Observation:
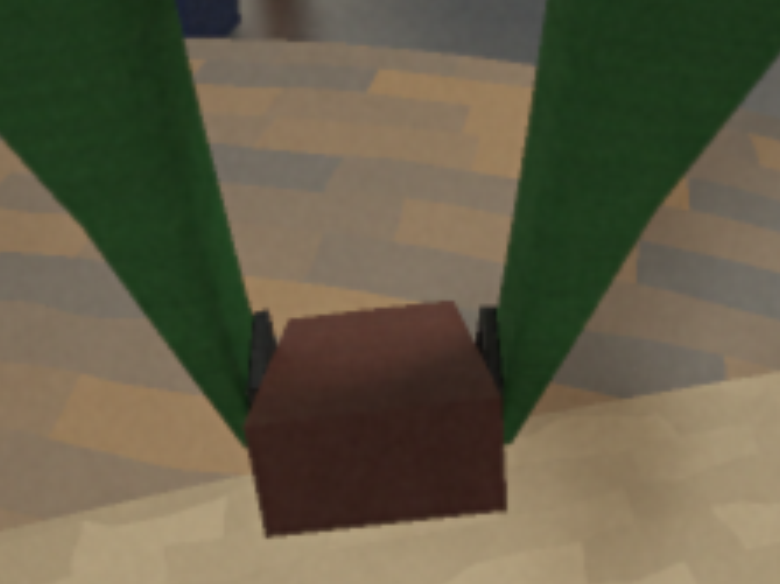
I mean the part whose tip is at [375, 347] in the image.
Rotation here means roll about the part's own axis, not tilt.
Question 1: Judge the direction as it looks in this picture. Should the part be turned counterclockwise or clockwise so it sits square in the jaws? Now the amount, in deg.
Clockwise, 5.2 degrees

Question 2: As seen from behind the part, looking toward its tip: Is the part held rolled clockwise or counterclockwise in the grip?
Counterclockwise

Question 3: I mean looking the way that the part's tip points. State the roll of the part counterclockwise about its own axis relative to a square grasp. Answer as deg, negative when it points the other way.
5.2
